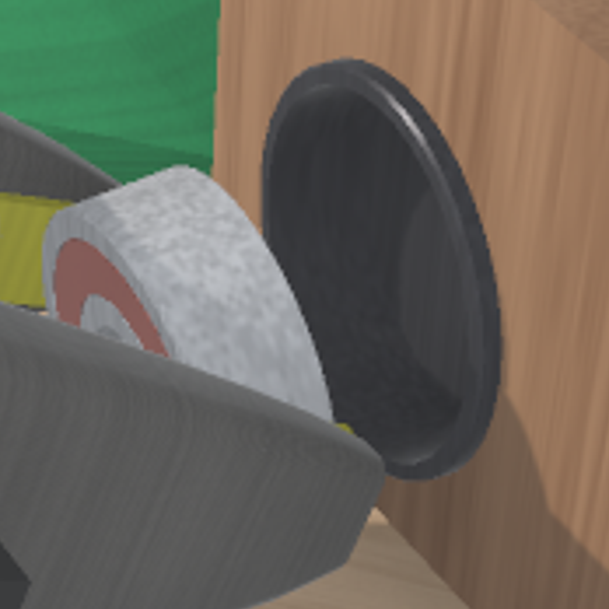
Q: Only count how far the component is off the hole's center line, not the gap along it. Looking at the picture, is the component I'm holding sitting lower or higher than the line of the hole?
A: lower

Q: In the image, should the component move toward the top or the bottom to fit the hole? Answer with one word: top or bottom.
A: top

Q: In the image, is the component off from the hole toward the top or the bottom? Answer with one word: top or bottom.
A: bottom

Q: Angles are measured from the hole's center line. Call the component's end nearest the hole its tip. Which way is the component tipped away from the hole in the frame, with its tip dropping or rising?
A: rising

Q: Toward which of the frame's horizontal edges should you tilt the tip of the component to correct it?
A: Toward the bottom edge

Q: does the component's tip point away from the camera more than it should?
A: no

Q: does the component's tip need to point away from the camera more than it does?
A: yes

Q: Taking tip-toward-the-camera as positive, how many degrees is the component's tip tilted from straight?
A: 5 degrees
